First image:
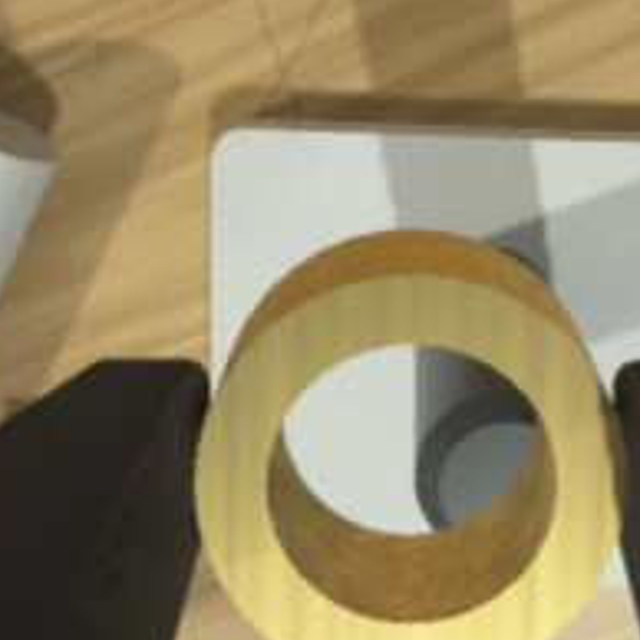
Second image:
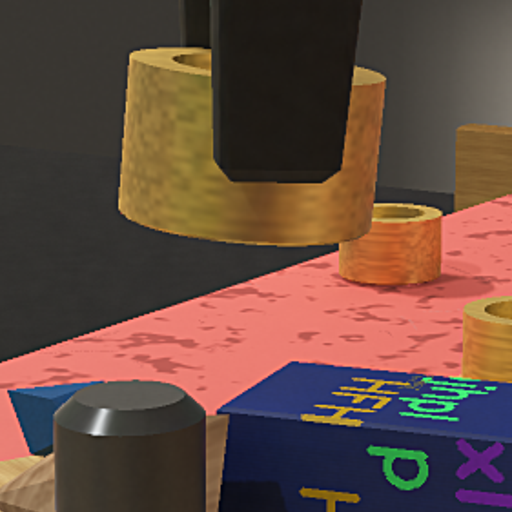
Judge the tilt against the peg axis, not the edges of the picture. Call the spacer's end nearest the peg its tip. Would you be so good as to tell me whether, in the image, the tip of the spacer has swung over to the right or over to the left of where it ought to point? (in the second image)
It has swung 4.9° over to the left.
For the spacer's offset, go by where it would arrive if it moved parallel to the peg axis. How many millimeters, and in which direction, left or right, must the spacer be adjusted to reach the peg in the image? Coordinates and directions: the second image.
11.6 mm, left
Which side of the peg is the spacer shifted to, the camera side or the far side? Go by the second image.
The far side, 8.7 mm.
